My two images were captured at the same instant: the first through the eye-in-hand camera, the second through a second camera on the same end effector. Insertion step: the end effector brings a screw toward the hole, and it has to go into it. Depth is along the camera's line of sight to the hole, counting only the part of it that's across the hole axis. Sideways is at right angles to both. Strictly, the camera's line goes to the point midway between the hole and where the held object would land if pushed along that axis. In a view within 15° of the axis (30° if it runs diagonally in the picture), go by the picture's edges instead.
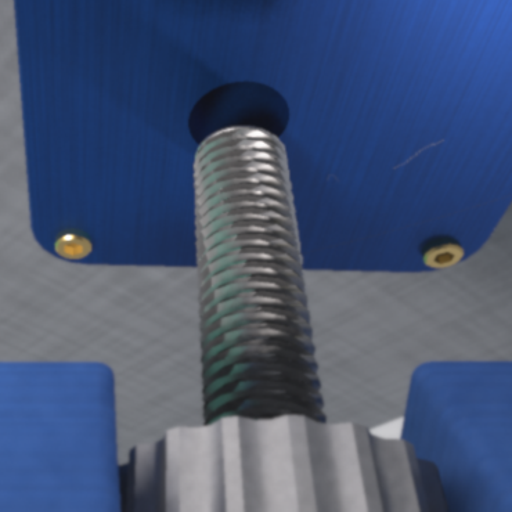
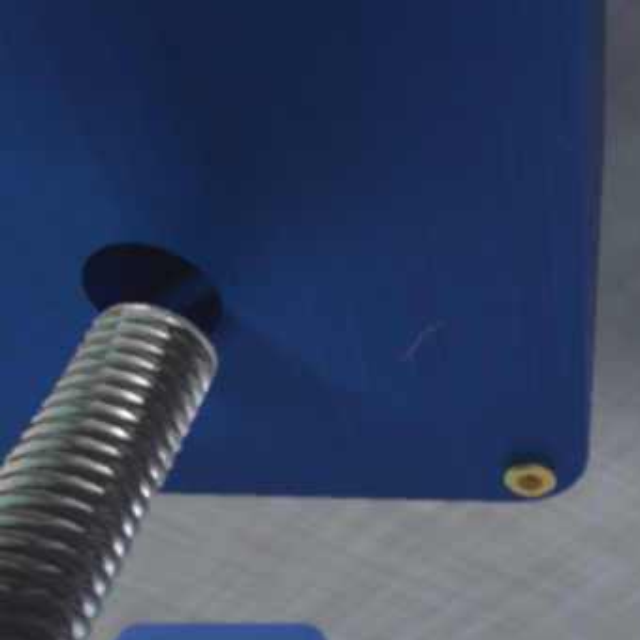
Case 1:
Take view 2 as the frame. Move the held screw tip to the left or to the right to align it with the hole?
Left

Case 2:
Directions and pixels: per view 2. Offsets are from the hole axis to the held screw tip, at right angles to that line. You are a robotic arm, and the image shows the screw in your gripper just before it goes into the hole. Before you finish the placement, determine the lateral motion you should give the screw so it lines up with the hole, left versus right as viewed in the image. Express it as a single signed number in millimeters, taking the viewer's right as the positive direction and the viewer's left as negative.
-2.0 mm

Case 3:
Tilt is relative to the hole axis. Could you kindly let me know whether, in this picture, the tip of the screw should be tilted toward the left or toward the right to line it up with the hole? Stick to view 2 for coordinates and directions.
The tip should be tilted toward the left.

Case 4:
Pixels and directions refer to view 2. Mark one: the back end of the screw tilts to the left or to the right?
left

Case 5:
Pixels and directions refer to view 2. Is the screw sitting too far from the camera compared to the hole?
Yes
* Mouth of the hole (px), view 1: (238, 120)
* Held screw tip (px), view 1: (239, 156)
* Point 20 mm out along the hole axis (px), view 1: (263, 269)
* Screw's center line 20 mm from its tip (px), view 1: (253, 309)
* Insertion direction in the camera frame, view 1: [0.03, -0.72, 0.69]
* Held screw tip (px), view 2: (158, 345)
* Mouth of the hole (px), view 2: (153, 295)
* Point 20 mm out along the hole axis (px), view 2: (52, 497)
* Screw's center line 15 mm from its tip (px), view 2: (76, 493)
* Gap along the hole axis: 2.5 mm
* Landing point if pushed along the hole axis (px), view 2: (168, 323)
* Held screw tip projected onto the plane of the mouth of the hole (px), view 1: (236, 141)

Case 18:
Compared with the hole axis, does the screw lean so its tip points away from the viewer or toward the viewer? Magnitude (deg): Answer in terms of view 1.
1° away
